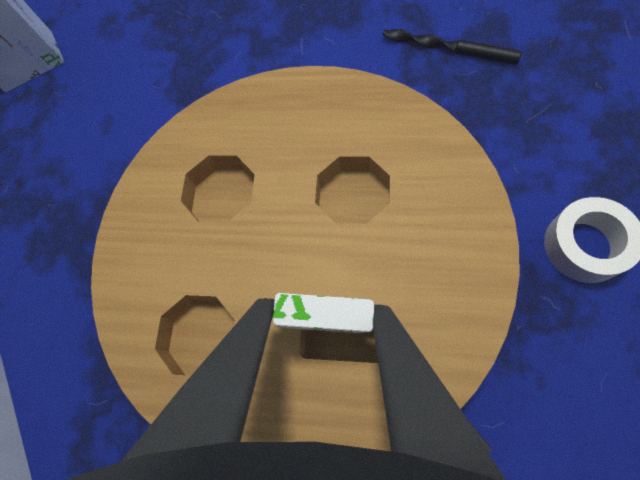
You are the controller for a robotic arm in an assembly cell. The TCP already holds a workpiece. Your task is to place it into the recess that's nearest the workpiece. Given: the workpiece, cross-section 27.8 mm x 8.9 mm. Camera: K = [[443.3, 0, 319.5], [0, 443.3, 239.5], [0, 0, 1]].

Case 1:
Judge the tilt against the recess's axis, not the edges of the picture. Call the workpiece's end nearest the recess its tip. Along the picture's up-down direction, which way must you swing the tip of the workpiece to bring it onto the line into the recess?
Downward
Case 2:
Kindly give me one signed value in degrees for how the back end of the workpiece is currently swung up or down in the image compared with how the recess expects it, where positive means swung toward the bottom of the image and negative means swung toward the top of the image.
+6°
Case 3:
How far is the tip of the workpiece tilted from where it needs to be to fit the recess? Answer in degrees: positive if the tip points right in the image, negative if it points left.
-11°
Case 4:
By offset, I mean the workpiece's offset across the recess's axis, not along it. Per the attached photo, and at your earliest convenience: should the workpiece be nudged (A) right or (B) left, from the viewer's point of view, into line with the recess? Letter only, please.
A
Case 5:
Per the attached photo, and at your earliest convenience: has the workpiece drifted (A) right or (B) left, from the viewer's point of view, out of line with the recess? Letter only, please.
B
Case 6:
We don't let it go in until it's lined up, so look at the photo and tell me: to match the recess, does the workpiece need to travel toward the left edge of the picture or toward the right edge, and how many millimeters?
Toward the right edge, 8.1 mm
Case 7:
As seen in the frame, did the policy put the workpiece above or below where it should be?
Above
